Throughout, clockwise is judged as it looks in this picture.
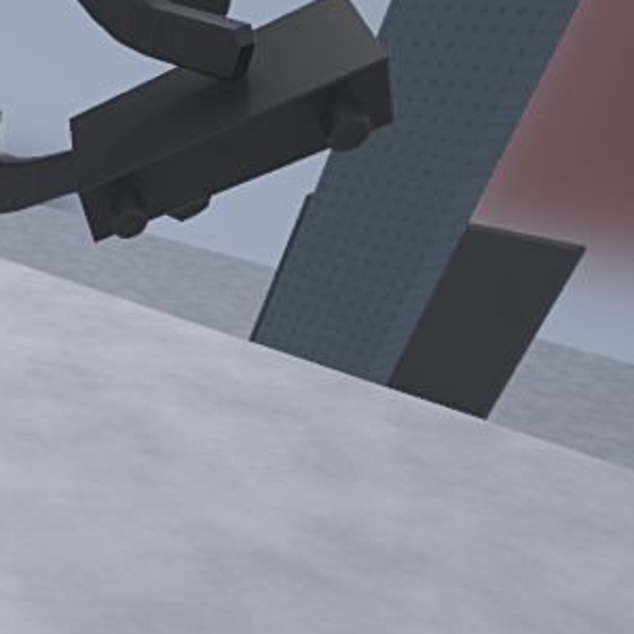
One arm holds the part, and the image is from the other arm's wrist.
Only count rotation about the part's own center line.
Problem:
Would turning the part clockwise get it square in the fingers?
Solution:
Yes

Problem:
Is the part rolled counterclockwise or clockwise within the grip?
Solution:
Counterclockwise
